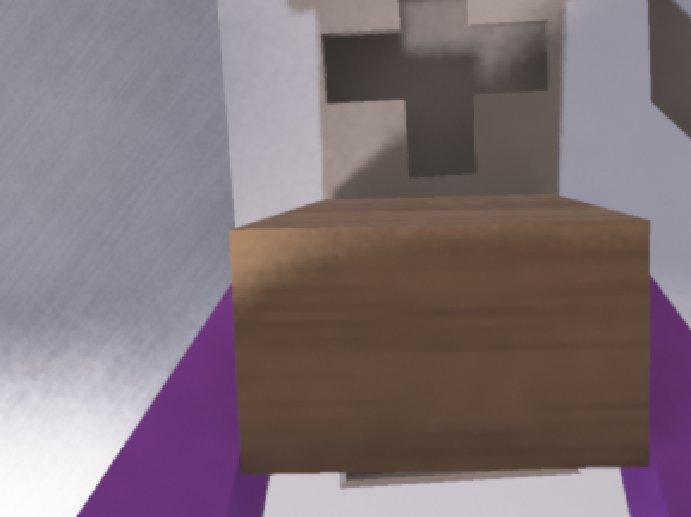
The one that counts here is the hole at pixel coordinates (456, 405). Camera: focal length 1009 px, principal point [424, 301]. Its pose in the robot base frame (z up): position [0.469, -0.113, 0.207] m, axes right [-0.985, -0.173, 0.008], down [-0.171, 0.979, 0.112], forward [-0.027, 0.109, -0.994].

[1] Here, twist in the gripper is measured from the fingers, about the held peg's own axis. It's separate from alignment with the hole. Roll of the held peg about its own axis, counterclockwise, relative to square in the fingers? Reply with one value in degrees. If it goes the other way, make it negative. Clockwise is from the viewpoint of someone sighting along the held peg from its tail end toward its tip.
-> 0

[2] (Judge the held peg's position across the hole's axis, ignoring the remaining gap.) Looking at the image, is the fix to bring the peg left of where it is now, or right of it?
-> The fix is to bring it right.

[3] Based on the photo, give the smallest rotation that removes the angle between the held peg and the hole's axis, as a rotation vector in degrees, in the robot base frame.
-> [2, -1, 0]

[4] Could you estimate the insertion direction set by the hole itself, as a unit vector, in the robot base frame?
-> [0.00, 0.00, -1.00]

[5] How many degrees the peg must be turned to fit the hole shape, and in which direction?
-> 2° counterclockwise

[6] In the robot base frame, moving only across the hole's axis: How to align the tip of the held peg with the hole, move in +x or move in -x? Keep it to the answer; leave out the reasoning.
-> -x

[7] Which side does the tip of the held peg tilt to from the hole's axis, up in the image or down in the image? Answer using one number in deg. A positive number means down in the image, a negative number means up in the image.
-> -1

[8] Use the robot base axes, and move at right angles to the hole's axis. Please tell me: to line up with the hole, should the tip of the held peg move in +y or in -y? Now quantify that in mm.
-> 22.5 mm +y

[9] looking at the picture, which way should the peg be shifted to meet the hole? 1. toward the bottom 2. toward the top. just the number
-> 1

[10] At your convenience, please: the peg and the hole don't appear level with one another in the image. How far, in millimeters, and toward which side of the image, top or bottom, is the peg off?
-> Toward the top, 23.4 mm

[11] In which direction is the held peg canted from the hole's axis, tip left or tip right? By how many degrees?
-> 1° right

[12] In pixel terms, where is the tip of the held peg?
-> [439, 266]

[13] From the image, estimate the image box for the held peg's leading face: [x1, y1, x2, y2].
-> [321, 194, 555, 338]

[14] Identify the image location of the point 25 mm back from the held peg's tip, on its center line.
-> [440, 285]

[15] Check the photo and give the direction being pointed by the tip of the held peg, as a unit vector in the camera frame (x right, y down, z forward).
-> [0.01, -0.14, 0.99]

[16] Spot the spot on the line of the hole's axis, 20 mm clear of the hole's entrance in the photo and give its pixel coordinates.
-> [462, 434]

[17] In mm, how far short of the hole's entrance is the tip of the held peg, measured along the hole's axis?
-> Hard to tell from nearly end-on: about 0 to 6 mm. A side view would help.

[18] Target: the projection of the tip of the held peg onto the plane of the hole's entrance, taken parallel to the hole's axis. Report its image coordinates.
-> [439, 265]
